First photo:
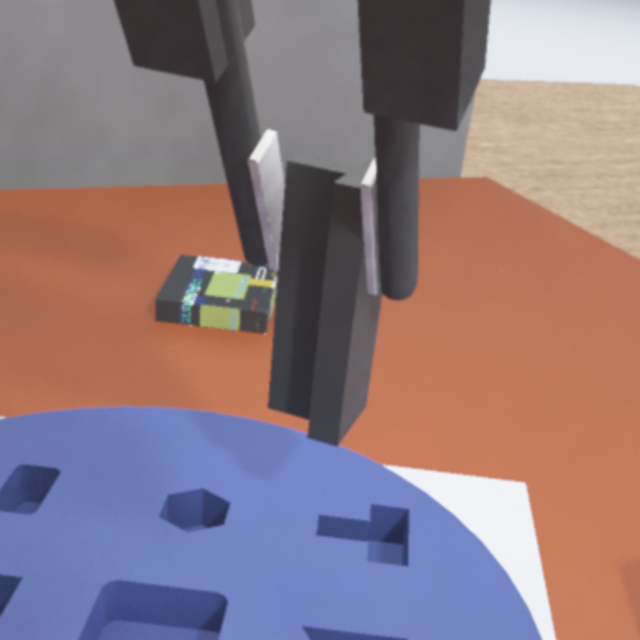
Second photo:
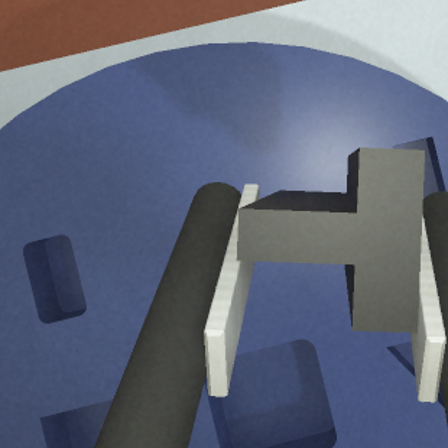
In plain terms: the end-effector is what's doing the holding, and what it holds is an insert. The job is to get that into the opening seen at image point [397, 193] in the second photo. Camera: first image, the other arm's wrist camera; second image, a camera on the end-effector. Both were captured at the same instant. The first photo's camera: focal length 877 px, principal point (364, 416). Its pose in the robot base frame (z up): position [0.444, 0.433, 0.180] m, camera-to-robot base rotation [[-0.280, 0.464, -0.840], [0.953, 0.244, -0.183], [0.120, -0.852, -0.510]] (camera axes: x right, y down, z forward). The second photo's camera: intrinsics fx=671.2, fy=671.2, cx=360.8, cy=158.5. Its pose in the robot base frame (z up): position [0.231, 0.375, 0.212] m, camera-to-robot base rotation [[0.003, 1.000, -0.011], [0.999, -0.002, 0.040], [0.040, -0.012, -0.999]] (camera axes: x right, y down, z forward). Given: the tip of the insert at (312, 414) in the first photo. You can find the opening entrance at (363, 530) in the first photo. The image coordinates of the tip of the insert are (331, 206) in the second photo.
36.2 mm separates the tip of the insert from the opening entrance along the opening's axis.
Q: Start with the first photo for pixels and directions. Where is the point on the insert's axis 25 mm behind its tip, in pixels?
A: (320, 334)

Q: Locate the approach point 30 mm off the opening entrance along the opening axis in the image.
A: (375, 447)

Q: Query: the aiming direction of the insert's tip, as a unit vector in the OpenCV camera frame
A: [-0.12, 0.85, 0.51]

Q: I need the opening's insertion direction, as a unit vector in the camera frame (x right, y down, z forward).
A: [-0.12, 0.85, 0.51]

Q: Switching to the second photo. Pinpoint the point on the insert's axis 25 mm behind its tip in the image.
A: (331, 214)

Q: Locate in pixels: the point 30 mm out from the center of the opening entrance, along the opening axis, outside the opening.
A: (409, 198)

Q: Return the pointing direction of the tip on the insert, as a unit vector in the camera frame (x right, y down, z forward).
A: [-0.04, 0.01, 1.00]

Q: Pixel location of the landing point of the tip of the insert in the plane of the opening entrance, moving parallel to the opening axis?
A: (331, 199)

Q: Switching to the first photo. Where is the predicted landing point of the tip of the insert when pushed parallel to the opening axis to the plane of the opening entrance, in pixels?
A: (301, 516)

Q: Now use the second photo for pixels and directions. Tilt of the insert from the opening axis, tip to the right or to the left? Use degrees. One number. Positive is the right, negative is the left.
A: 0

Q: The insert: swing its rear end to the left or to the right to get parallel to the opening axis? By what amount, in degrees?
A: 0 degrees

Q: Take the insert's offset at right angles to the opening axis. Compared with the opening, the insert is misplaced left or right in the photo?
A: Left

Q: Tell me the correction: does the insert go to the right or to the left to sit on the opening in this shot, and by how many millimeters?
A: To the right, 19.2 millimeters

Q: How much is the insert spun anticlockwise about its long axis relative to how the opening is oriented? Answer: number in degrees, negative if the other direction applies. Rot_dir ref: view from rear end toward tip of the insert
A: -16

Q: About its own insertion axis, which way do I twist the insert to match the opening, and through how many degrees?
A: Counterclockwise, through 16 degrees.

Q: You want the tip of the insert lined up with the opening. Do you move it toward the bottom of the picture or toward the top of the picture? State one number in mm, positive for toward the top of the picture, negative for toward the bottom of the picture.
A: +1.5

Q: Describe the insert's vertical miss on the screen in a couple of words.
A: Too far down
